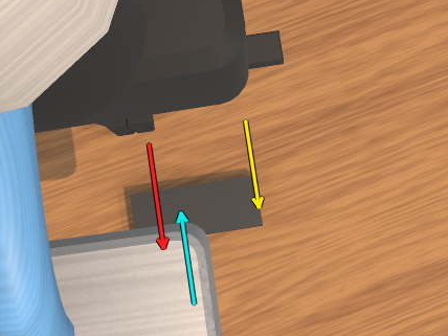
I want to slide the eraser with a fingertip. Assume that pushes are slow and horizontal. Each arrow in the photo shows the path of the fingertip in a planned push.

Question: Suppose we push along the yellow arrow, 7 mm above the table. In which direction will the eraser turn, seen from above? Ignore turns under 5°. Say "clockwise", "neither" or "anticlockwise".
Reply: clockwise

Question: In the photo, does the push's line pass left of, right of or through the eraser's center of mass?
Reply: Right of it

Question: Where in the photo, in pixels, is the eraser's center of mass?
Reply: (197, 210)

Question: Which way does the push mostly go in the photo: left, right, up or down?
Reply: down

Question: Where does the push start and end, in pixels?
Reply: From (245, 121) to (258, 207)
